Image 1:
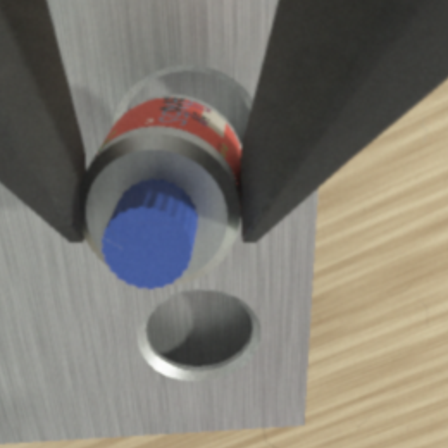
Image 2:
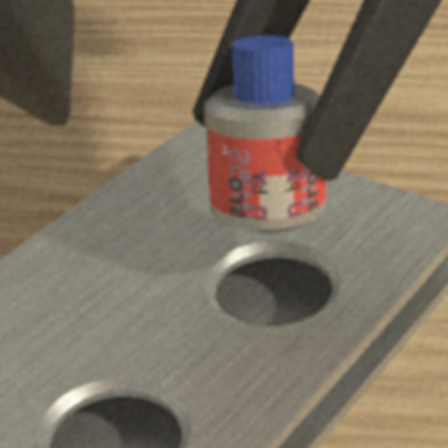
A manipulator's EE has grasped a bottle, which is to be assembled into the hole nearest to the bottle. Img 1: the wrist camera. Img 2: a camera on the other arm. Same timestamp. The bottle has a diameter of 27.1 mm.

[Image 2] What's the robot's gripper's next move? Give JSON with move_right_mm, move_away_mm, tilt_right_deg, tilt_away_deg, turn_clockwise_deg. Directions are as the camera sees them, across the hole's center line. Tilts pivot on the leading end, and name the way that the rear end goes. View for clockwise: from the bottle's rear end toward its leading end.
{"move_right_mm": 0.0, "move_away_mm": -4.6, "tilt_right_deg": -2, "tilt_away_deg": -12, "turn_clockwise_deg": 0}
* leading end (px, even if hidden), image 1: (174, 160)
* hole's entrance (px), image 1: (187, 137)
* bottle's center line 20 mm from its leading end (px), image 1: (162, 198)
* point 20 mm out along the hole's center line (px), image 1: (190, 184)
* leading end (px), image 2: (268, 213)
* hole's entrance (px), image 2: (272, 281)
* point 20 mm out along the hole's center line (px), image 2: (268, 213)
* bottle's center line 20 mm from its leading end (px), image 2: (265, 132)
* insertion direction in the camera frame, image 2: [0.02, 0.84, 0.54]
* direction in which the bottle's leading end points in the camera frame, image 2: [0.01, 0.94, 0.35]
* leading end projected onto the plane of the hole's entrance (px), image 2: (272, 269)
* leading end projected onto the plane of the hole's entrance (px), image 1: (173, 122)
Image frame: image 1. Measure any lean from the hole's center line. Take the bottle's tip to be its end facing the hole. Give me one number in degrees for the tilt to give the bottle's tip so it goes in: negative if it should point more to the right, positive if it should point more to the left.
+6°
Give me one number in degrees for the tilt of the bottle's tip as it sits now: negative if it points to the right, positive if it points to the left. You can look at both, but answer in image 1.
-6°
